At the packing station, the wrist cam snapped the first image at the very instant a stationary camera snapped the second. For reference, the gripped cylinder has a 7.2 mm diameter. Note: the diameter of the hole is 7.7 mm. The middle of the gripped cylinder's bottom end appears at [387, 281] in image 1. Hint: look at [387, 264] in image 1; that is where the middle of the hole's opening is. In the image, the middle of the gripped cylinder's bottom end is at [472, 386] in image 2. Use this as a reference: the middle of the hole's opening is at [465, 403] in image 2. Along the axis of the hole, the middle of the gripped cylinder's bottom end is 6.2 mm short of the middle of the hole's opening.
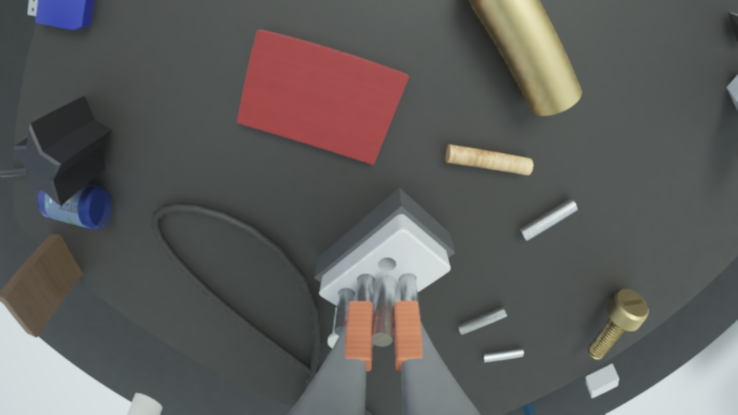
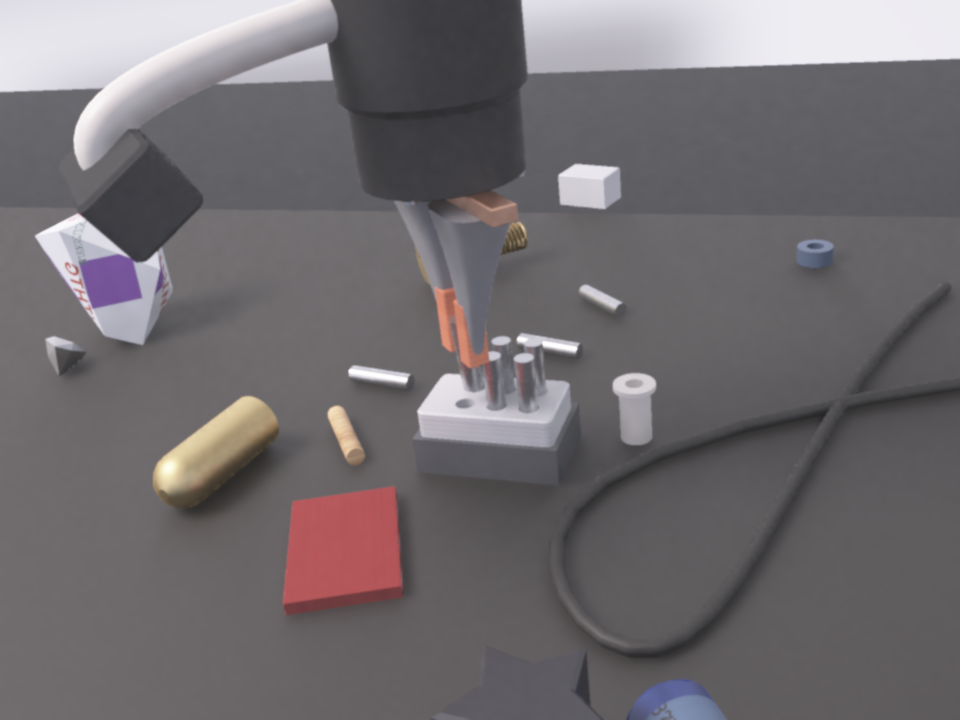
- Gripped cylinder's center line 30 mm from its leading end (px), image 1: [381, 338]
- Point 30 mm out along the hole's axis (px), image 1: [388, 323]
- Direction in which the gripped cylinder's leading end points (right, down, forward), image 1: [0.11, -0.45, 0.88]
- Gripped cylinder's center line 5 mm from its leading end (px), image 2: [470, 375]
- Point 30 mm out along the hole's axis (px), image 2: [456, 332]
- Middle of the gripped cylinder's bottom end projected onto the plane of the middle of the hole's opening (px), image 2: [474, 400]
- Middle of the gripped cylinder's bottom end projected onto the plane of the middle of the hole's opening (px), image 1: [387, 271]
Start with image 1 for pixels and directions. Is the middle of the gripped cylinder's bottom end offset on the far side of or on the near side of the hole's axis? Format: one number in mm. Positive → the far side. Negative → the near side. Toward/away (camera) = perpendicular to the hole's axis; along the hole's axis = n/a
3.9
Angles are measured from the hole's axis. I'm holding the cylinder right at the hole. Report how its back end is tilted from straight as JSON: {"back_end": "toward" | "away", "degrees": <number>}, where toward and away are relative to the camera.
{"back_end": "toward", "degrees": 5.8}
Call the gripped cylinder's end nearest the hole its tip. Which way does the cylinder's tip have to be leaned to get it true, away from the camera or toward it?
Toward
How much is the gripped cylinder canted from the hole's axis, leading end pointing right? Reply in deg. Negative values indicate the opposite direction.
4.6
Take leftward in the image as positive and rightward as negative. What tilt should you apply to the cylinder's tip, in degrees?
4.6°
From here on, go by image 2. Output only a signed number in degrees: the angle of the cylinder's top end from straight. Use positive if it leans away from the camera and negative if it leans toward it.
-6.6
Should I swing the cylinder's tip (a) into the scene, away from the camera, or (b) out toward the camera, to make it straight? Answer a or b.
b
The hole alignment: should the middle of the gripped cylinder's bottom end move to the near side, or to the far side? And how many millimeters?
Near side, 1.6 mm
